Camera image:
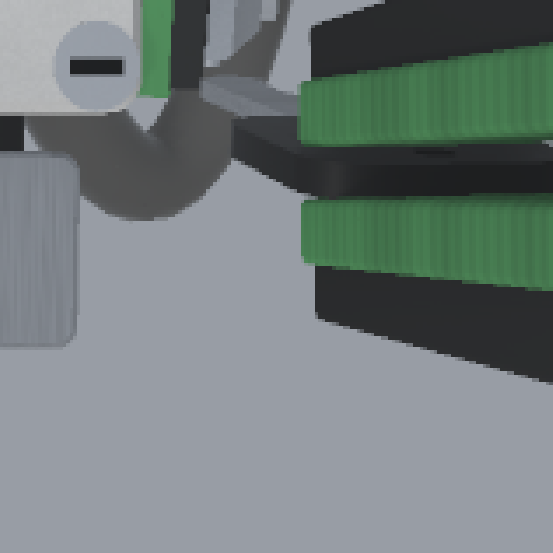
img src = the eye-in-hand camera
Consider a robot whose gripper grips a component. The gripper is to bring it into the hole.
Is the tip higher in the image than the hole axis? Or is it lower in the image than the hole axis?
Lower
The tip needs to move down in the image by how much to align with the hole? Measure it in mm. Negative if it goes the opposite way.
-2.2
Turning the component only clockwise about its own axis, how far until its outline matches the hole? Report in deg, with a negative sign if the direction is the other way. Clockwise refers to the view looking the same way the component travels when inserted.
0
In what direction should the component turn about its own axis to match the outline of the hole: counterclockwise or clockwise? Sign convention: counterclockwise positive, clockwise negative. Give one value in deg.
0
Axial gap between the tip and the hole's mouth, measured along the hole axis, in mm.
56.5 mm
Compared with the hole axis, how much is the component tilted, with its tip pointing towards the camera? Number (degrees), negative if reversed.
-1
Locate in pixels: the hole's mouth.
(97,65)
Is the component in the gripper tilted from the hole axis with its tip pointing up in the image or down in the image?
Up
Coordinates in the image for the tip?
(225,84)
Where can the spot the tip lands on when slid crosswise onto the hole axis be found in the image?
(225,67)
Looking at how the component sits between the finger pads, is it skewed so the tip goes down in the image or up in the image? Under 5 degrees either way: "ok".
Up
